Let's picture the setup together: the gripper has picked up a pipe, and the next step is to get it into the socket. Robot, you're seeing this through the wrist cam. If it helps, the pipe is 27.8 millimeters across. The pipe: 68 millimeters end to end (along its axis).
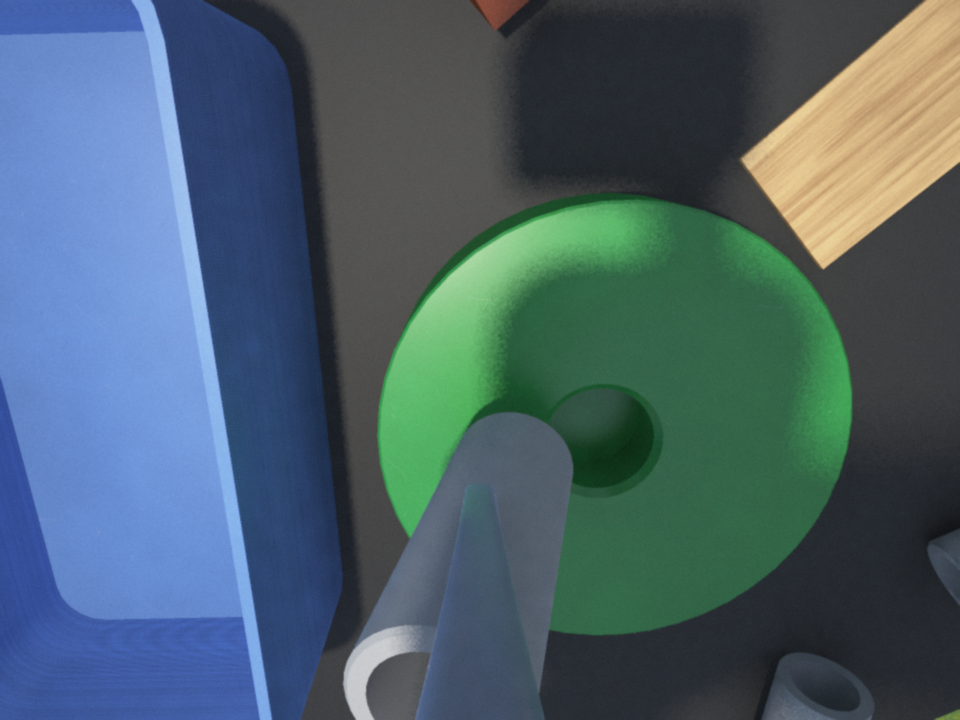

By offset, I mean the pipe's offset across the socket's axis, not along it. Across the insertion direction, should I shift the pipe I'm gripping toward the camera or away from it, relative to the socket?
I should shift it away from the camera.
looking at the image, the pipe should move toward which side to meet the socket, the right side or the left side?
the right side
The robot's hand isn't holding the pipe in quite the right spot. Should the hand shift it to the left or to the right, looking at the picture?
It should shift it to the right.
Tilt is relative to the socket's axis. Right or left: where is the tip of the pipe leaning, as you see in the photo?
right
